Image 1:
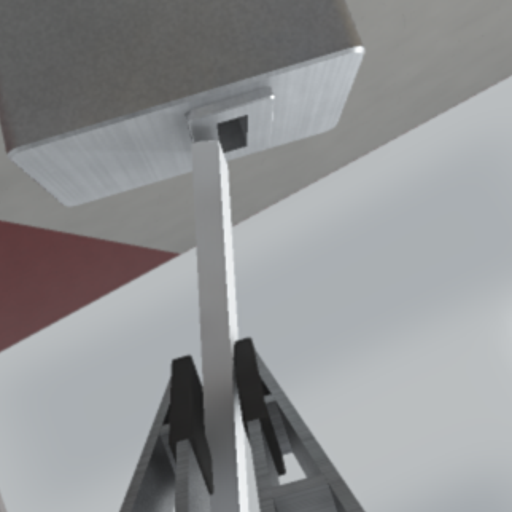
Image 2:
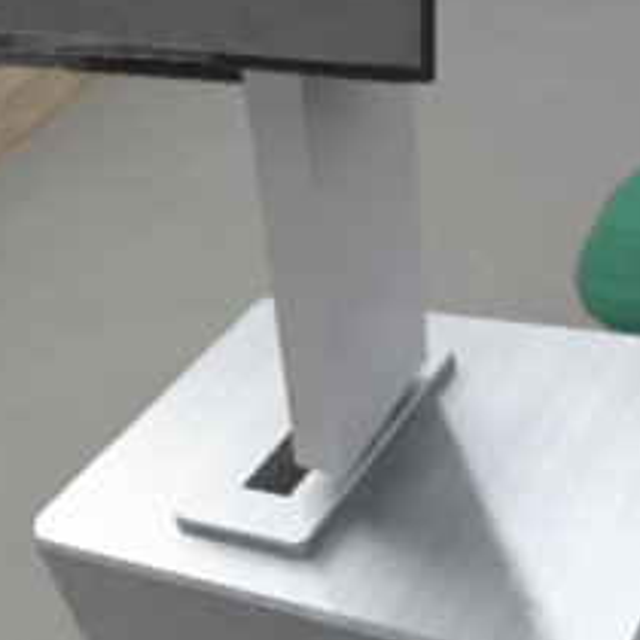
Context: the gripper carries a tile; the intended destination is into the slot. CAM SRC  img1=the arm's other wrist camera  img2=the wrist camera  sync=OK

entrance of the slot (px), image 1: (233, 135)
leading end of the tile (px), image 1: (210, 154)
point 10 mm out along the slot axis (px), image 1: (244, 172)
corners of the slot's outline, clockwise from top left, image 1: (216, 123), (247, 114), (247, 146), (220, 154)
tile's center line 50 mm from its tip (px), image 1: (221, 360)
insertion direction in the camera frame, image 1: [-0.27, -0.92, 0.27]
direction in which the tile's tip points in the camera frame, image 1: [-0.04, -0.97, 0.25]
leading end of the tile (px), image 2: (365, 409)
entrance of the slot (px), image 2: (319, 427)
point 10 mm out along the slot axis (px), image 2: (296, 364)
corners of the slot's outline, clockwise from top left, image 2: (346, 365), (392, 372), (288, 497), (240, 487)
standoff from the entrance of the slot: 2.4 mm
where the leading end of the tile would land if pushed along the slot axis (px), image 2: (370, 424)
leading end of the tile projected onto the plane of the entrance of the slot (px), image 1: (207, 145)
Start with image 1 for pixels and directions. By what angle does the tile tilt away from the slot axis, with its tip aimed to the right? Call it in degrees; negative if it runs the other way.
13
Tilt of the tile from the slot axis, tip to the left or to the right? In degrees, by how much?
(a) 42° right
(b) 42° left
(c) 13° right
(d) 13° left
c
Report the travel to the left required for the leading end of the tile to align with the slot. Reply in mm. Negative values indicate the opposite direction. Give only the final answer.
-6.8
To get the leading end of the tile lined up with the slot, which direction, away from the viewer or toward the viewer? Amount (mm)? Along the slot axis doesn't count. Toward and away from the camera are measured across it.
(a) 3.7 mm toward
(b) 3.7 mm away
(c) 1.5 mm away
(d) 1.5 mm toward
d
